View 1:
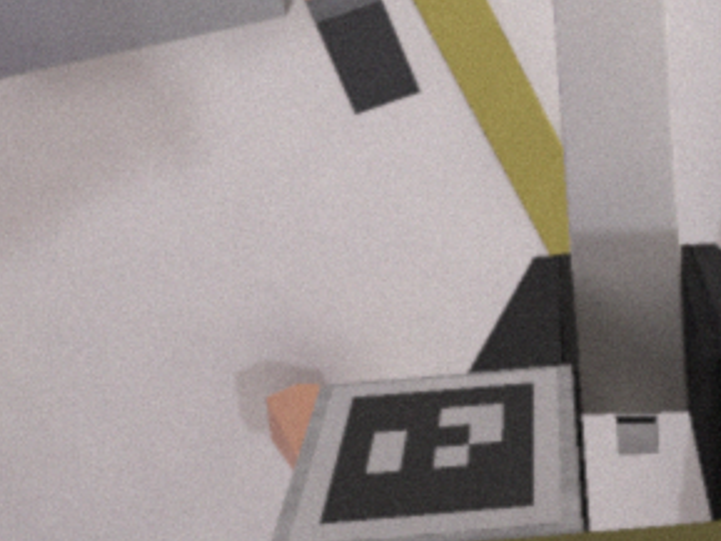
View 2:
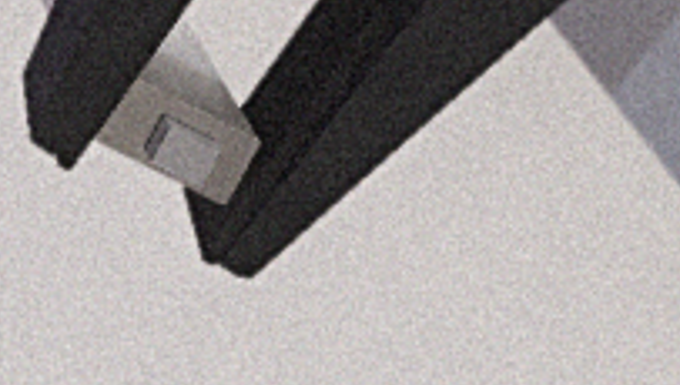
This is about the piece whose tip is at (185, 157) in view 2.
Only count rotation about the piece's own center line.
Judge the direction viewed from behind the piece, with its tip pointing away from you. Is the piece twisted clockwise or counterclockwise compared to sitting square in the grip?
Clockwise
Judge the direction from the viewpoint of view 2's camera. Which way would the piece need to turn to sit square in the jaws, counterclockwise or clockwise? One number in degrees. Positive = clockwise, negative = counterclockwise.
7
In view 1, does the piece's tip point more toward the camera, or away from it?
Away
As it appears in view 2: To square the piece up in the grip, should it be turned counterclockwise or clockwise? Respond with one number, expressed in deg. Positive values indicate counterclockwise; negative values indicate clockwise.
-7
